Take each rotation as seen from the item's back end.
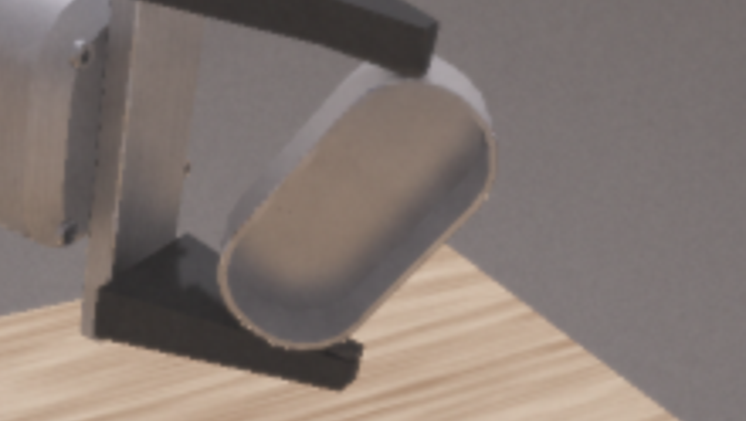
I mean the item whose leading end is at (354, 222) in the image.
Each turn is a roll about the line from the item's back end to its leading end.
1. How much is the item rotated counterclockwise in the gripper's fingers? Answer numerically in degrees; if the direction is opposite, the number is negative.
+30
